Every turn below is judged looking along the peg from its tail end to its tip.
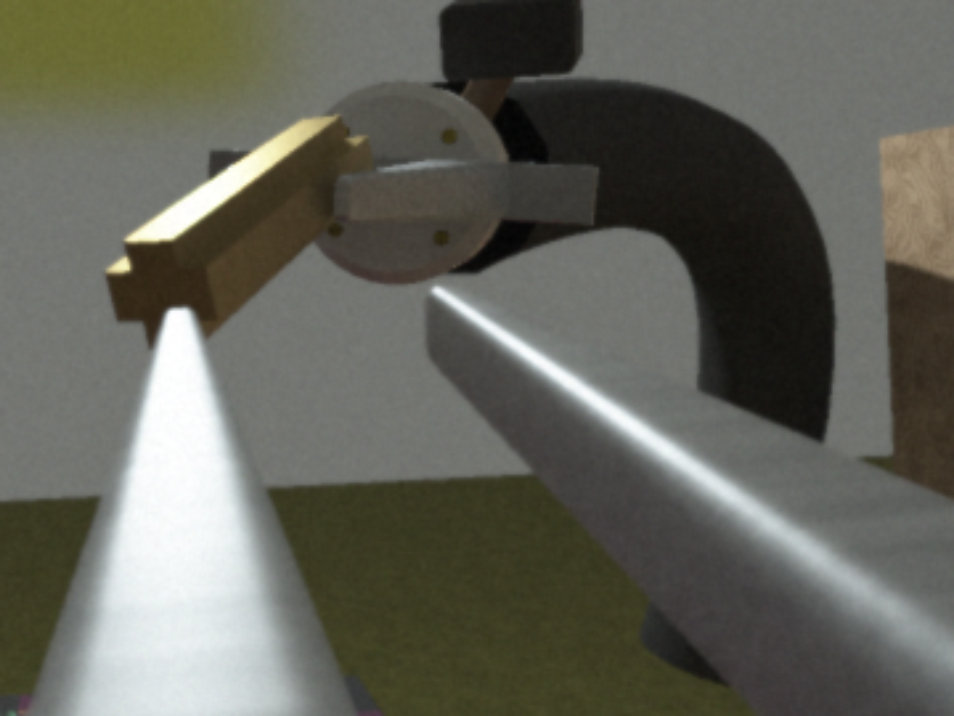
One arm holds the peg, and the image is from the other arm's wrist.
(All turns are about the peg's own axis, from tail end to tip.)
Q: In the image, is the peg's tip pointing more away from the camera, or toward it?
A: toward
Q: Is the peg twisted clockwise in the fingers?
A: yes
